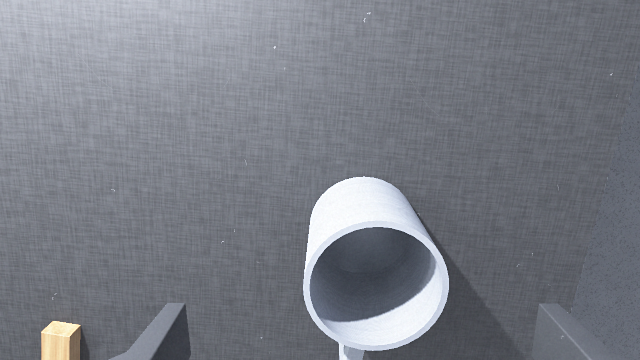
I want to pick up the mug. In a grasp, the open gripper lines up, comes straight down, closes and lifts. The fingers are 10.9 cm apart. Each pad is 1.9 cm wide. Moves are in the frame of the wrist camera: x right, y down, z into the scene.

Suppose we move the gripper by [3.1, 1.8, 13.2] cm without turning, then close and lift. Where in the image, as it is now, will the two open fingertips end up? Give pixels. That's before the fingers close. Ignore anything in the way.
[302, 281] and [473, 281]

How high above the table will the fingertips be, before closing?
5.1 cm

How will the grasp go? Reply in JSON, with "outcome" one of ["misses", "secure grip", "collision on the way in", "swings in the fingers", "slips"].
{"outcome": "secure grip"}

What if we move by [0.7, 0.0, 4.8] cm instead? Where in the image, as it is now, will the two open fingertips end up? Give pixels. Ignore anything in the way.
[240, 289] and [493, 289]

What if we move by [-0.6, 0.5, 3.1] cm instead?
[197, 312] and [477, 312]
